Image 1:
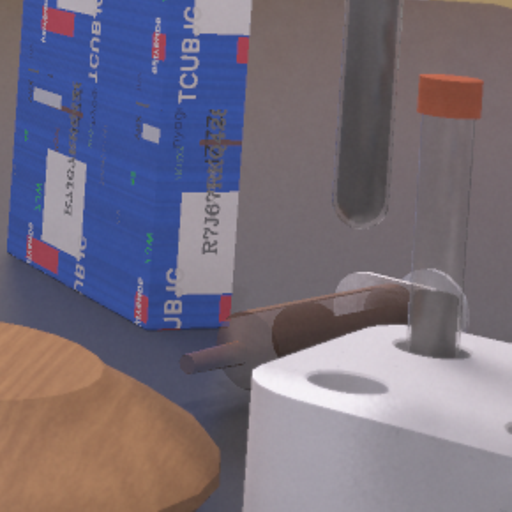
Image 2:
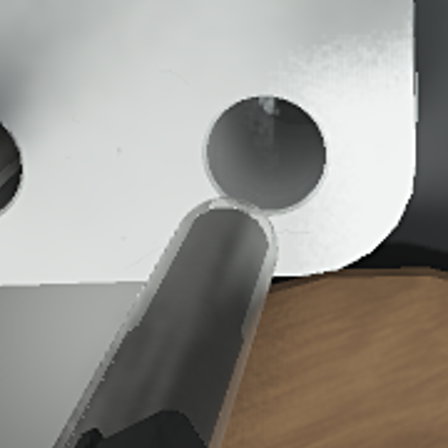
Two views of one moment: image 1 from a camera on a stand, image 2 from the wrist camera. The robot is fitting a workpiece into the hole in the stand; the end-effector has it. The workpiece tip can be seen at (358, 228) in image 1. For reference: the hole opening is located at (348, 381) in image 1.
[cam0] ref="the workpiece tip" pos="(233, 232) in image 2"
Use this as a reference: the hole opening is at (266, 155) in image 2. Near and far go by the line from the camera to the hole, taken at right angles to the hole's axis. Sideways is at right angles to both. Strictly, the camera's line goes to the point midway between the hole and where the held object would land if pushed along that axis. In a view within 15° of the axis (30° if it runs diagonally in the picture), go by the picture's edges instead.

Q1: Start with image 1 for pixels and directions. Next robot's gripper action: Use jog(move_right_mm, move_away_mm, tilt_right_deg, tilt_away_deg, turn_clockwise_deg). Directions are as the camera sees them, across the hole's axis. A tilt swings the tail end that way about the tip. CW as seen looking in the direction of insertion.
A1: jog(0.0, 0.0, 0, 0, 0)
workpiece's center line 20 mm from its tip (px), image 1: (368, 91)
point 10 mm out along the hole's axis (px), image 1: (352, 313)
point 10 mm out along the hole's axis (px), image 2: (252, 185)
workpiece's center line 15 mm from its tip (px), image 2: (201, 305)
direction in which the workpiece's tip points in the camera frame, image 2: [0.00, -0.27, 0.96]
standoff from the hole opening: 22 mm
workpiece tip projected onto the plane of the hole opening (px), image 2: (266, 155)
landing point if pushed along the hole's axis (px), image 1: (348, 381)
